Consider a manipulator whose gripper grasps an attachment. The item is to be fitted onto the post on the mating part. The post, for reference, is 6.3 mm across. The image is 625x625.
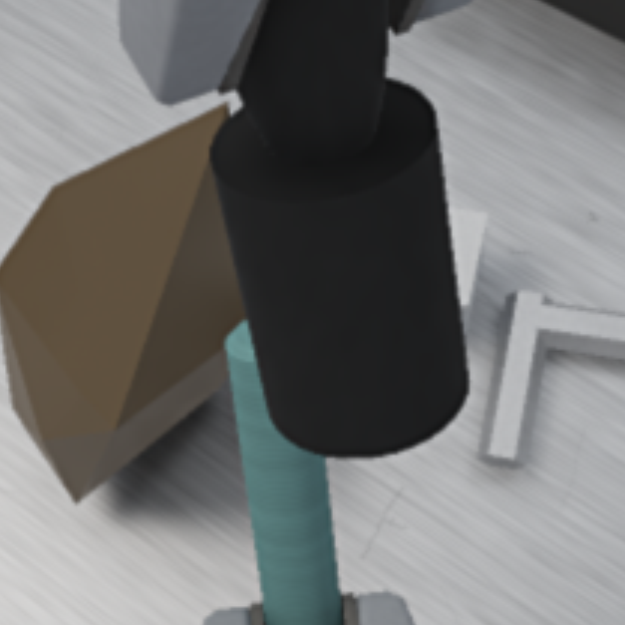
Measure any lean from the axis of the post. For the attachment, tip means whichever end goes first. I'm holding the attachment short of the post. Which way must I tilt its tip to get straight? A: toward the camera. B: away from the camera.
A

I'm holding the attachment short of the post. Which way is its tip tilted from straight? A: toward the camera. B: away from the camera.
B

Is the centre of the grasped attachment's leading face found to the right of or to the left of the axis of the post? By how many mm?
right, 6 mm

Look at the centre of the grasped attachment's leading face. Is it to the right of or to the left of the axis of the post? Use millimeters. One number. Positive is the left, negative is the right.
-6

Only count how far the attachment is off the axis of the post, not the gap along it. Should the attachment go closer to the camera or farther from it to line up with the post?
Farther

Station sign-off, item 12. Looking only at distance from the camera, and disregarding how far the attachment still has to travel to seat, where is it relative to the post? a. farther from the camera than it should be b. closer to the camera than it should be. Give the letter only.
b

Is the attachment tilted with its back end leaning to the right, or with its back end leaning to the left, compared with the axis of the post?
left

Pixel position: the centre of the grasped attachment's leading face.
(367, 392)

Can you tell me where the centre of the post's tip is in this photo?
(267, 330)

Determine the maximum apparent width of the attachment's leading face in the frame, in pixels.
204 px

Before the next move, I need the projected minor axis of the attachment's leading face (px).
133 px

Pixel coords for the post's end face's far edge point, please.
(266, 313)

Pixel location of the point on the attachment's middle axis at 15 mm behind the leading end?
(333, 201)

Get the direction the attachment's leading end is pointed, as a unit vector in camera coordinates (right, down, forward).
[0.24, 0.75, 0.62]

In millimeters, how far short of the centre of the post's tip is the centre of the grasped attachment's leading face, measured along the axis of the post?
3 mm

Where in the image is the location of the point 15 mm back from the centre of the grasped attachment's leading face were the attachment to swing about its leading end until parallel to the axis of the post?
(348, 182)

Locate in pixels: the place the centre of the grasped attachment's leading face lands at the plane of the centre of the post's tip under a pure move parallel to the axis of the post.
(370, 430)

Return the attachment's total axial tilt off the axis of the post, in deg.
9 degrees
